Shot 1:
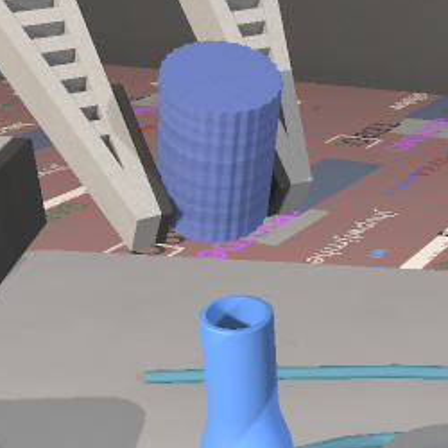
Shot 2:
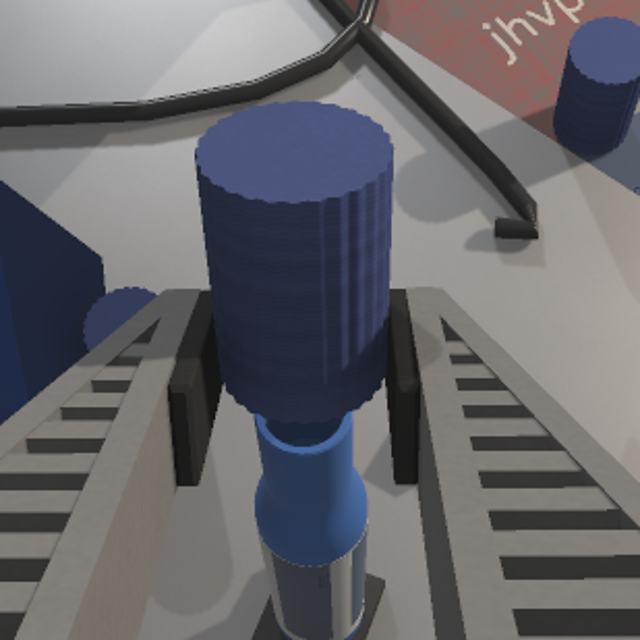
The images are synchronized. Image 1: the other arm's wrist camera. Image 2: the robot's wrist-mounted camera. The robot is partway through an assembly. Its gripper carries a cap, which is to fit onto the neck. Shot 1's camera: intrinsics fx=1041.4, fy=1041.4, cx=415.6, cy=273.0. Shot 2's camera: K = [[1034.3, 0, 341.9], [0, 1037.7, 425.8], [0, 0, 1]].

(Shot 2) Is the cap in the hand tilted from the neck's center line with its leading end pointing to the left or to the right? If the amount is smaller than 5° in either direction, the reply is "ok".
ok

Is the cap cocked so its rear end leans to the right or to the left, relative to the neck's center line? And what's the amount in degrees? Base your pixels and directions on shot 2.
Right, 1.4°

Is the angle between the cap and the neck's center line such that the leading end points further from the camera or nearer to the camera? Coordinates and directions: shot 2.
Nearer

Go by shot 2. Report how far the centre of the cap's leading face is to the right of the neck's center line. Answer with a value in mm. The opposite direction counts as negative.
+0.4

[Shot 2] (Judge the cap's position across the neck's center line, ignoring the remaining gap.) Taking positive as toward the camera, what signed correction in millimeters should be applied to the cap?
-4.7 mm
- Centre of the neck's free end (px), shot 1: [236, 313]
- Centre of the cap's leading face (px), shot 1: [213, 204]
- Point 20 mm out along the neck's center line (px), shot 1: [228, 209]
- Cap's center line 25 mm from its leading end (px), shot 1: [221, 82]
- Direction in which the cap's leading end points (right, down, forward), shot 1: [-0.19, 0.69, 0.70]
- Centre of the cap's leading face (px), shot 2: [303, 365]
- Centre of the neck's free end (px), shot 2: [303, 410]
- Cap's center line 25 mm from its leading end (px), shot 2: [294, 160]
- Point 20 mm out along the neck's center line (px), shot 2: [296, 324]
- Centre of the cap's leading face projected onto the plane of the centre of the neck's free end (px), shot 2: [309, 442]
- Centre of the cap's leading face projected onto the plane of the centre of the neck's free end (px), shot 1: [221, 302]

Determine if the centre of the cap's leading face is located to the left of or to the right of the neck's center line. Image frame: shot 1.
Left
